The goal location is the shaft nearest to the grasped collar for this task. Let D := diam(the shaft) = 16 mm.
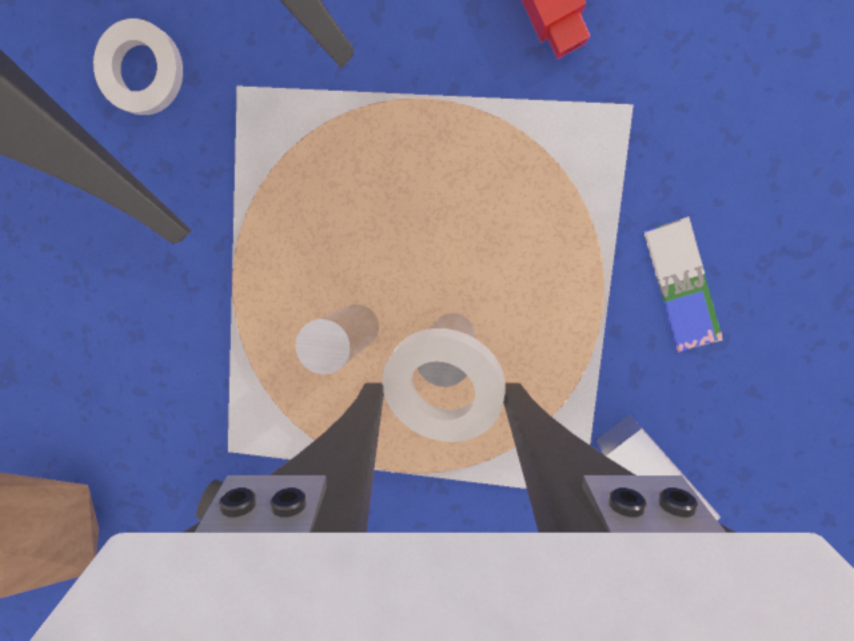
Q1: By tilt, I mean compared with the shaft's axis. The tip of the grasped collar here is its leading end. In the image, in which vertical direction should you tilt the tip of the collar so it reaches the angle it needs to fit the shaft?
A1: Down
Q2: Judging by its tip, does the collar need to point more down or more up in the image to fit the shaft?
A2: down
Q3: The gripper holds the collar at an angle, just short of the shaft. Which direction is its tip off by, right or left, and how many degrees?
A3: Right, 8 degrees
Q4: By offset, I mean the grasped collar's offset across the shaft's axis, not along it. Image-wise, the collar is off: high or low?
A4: Low
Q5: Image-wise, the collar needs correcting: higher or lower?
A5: Higher
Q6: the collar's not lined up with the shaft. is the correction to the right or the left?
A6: to the left
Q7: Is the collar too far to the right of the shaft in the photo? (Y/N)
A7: Y
